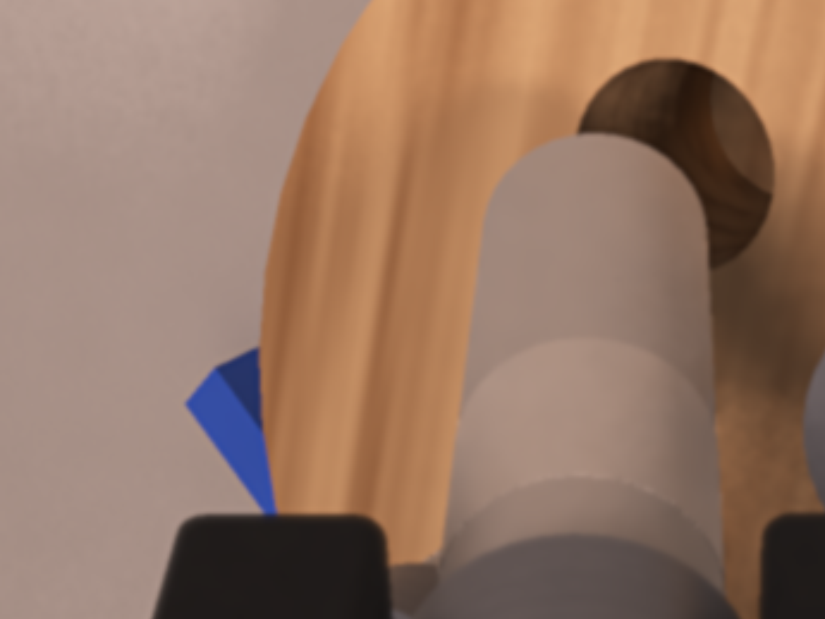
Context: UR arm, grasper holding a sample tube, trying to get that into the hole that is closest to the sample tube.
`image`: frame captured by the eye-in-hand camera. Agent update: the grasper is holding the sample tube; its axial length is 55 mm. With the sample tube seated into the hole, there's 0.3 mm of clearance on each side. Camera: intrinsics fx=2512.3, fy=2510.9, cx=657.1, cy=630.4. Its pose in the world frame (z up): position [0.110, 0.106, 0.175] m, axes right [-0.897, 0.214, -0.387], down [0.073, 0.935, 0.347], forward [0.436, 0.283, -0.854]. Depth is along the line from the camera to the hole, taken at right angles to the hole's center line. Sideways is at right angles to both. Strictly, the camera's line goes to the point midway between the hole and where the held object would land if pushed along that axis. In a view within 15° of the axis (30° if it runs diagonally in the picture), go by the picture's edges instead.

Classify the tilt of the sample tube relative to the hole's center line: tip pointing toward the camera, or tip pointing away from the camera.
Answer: away

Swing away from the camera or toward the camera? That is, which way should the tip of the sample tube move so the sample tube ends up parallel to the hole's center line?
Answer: toward

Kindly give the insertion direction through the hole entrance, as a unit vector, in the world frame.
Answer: [0.00, 0.00, -1.00]

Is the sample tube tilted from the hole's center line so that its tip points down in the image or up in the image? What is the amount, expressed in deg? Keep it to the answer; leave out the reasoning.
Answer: up, 22°

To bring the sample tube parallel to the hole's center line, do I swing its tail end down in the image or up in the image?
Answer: up

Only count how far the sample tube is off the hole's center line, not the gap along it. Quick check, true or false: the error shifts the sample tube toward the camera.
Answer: False

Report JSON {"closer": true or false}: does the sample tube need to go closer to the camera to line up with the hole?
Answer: {"closer": true}

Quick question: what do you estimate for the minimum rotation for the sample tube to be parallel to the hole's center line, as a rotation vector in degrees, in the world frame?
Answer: [17, 19, 0]

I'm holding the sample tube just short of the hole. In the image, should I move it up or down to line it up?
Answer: up

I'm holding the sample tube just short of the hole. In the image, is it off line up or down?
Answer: down

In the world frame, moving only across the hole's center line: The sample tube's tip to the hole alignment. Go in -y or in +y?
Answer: -y
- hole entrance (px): (672, 168)
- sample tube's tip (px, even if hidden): (594, 231)
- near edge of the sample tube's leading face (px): (678, 179)
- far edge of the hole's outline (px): (586, 212)
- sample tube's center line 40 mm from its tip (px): (581, 595)
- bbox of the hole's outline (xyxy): [574, 58, 774, 274]
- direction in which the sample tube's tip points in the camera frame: [0.00, -0.56, 0.83]
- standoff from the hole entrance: 12.1 mm
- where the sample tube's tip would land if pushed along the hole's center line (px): (671, 192)
